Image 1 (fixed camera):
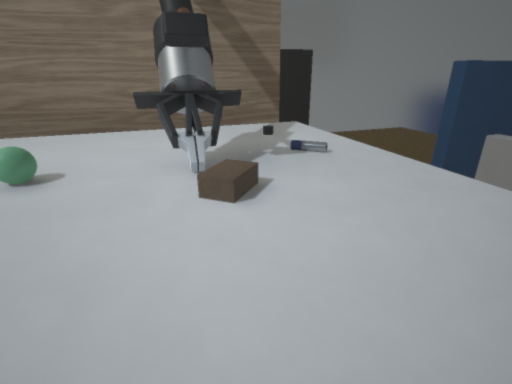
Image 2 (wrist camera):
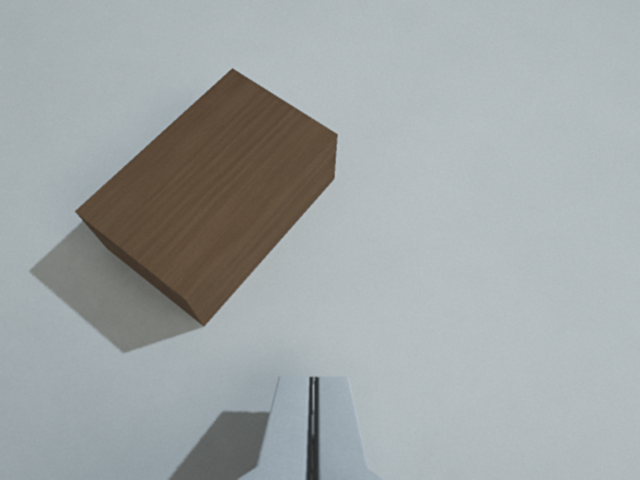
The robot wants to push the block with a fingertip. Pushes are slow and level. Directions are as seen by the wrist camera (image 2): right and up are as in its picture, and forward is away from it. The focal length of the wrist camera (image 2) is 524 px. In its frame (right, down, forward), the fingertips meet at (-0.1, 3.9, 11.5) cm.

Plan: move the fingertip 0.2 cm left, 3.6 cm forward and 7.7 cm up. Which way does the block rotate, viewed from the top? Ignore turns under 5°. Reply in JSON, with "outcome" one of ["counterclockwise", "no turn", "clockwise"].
{"outcome": "counterclockwise"}

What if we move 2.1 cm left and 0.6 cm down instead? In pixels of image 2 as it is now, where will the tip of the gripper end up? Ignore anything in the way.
(217, 444)

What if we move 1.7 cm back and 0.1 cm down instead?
(312, 453)

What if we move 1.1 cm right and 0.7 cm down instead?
(365, 446)
